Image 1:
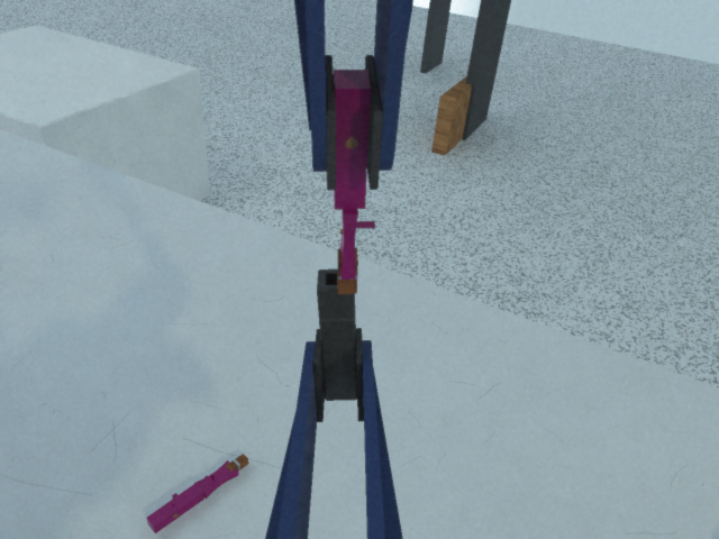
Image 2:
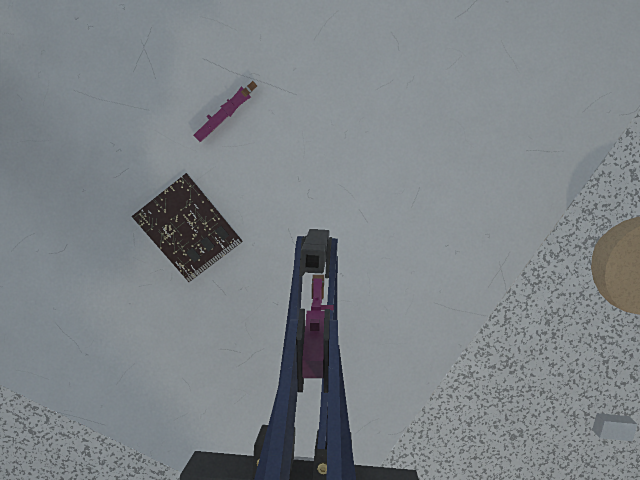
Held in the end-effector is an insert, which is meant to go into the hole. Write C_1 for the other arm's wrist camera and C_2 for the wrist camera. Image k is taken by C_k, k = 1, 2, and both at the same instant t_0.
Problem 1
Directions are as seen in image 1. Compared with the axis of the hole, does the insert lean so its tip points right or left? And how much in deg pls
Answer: 2° left
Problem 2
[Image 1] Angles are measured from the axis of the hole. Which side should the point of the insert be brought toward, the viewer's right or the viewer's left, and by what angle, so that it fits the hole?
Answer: The viewer's right, 2°
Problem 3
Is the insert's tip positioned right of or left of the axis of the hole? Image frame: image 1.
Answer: right
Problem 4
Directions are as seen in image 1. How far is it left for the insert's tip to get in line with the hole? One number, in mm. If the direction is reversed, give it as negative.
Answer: 3
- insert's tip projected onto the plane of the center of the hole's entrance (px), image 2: (318, 278)
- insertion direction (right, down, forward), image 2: [0.06, -0.23, 0.97]
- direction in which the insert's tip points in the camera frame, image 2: [0.02, -0.42, 0.91]
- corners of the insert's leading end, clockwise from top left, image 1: (337, 280), (355, 280), (356, 294), (338, 294)
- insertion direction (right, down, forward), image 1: [0.02, 0.81, 0.59]
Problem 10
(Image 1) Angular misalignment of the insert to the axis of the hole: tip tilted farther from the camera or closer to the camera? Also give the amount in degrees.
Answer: 12° farther
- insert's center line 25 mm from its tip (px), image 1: (348, 212)
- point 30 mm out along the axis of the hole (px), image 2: (305, 284)
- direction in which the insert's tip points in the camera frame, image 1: [-0.03, 0.68, 0.73]
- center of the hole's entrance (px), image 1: (335, 278)
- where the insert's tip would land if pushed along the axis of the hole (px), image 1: (347, 293)
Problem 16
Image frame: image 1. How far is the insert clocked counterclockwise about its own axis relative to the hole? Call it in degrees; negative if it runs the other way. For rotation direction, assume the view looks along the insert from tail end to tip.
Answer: 3
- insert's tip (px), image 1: (347, 287)
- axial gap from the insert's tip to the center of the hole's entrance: 2 mm
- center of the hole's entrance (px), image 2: (312, 261)
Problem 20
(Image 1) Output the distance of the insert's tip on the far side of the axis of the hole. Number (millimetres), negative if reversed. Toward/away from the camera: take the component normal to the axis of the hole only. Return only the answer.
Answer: -7
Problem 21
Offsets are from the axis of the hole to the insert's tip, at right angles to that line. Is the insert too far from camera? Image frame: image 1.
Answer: No
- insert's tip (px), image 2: (318, 279)
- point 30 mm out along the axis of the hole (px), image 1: (330, 175)
